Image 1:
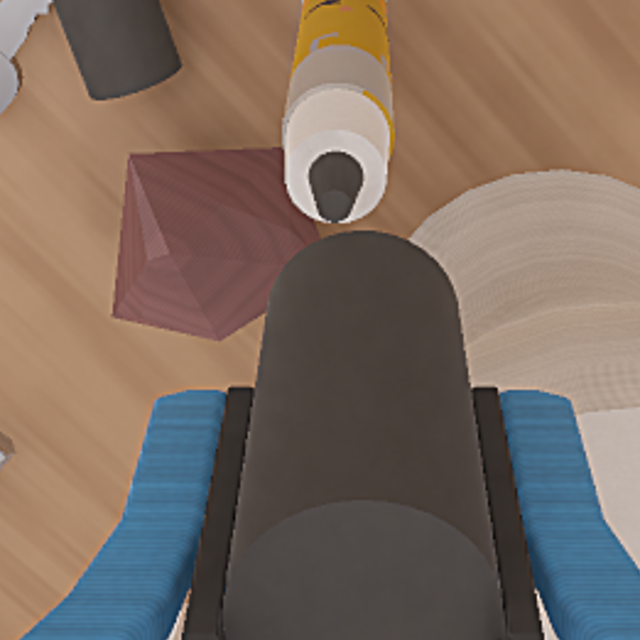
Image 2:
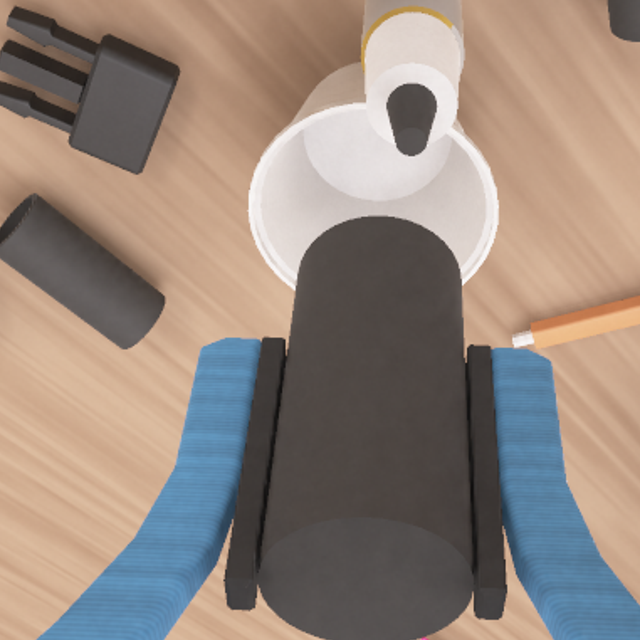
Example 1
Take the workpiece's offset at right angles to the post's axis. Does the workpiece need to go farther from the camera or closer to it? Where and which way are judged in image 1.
Farther from the camera, by 1 mm.

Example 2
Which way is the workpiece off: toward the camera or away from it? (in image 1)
Toward the camera, 1 mm.

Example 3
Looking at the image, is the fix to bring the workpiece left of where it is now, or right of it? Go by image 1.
The fix is to bring it left.
